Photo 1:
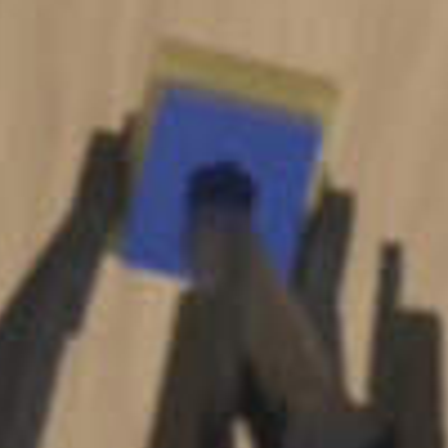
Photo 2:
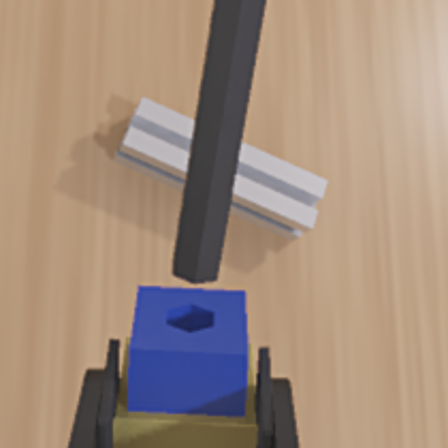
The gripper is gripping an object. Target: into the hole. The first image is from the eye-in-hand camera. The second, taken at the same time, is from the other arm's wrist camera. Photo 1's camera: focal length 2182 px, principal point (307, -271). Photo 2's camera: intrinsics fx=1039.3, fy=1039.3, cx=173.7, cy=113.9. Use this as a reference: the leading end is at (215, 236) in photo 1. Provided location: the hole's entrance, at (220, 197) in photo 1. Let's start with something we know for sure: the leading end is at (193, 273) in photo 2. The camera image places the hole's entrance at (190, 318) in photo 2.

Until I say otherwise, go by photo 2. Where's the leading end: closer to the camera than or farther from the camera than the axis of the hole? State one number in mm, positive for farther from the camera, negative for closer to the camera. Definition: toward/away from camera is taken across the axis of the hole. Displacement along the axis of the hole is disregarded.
-1.7
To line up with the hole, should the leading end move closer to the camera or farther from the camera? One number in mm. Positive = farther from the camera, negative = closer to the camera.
+1.7
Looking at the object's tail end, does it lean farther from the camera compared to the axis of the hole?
yes
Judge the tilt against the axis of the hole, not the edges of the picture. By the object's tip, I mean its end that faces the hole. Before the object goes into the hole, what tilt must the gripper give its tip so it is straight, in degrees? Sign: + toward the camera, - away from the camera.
-2.1°
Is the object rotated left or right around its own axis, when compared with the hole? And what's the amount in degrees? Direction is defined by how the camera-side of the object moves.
right, 1.2°
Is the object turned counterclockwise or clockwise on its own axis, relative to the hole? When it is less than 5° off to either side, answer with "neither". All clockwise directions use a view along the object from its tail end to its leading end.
neither
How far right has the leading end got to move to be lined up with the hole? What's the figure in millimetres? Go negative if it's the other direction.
-0.2
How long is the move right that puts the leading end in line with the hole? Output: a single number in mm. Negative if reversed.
-0.2
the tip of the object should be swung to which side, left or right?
right
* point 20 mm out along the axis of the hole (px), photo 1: (215, 250)
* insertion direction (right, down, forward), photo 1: [-0.02, 0.02, 1.00]
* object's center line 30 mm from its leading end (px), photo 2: (235, 28)
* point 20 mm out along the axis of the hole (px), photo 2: (197, 166)
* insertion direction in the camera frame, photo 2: [-0.03, 0.94, 0.34]
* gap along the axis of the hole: 7.0 mm
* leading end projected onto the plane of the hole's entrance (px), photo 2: (191, 325)
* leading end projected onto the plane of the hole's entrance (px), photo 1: (217, 218)
